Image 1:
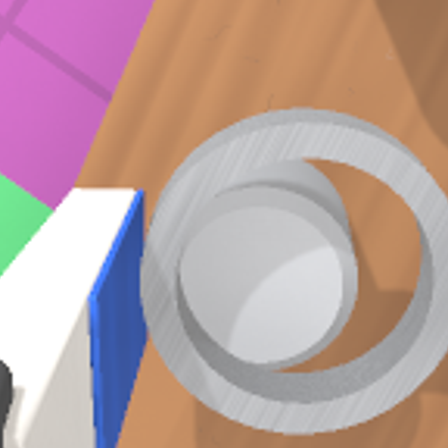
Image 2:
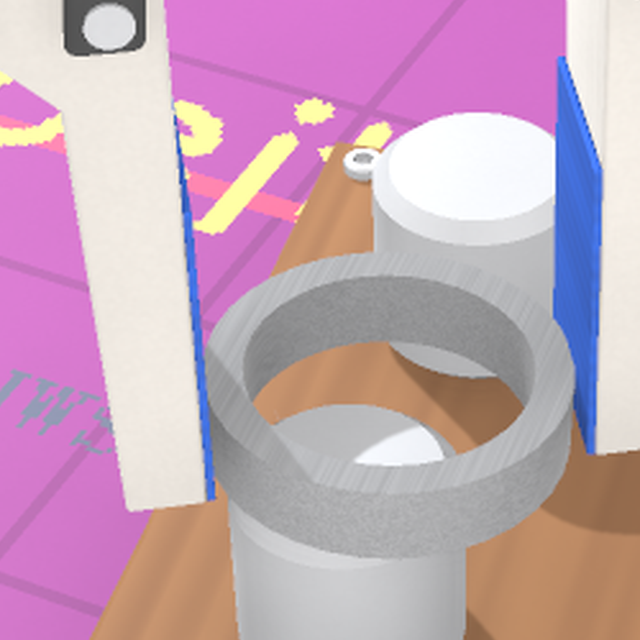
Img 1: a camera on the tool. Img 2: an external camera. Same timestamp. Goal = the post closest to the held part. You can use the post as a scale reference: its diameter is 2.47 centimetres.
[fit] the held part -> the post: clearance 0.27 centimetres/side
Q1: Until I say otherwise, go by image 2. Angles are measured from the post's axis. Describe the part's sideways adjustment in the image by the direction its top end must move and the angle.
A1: Left, 2°

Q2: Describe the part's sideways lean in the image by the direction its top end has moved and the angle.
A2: Right, 2°

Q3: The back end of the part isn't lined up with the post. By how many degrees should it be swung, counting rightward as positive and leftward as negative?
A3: -2°

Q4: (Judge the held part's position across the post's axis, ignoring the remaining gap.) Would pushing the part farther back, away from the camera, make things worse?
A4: Yes

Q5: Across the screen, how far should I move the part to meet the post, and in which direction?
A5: 4.5 mm to the left

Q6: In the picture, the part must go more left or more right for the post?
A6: More left

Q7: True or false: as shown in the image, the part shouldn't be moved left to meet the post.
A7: False
